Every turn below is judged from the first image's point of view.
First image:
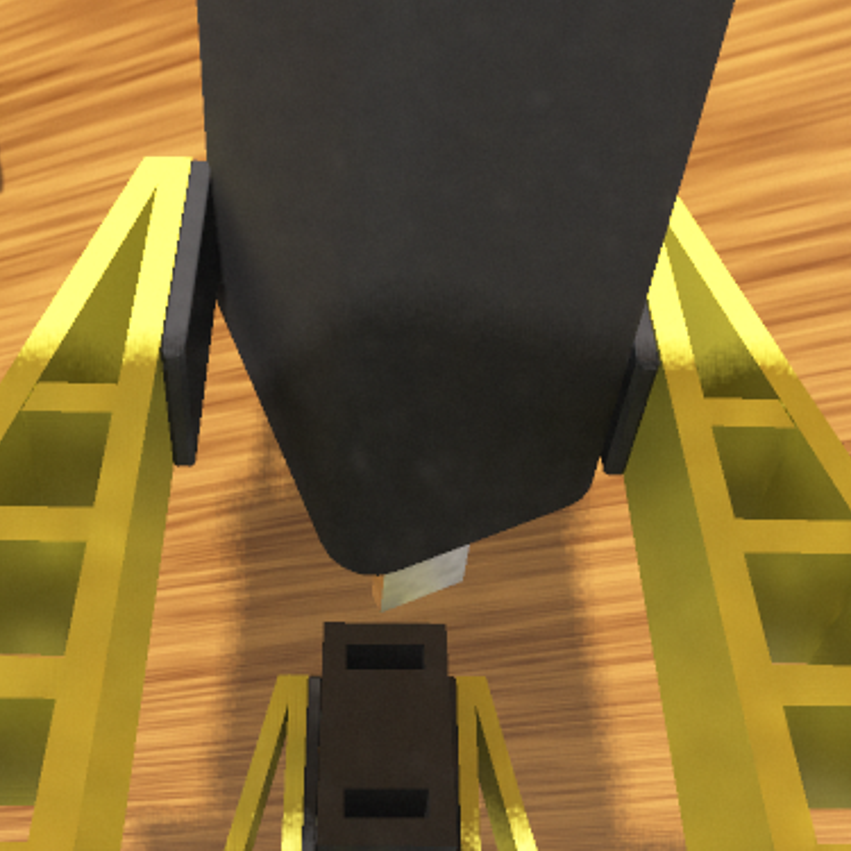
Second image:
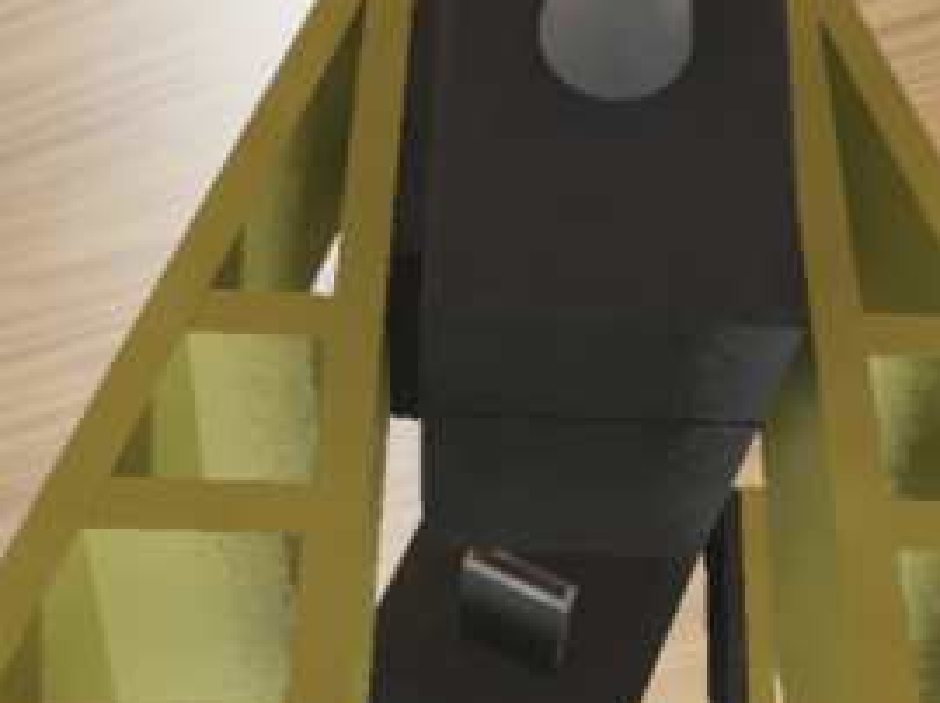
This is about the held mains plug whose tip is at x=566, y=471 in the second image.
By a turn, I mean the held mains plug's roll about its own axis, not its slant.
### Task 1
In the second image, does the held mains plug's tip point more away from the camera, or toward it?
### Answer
toward
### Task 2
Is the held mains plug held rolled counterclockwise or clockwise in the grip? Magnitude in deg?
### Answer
counterclockwise, 23°
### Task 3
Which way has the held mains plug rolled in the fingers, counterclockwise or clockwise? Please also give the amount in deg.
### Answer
counterclockwise, 23°
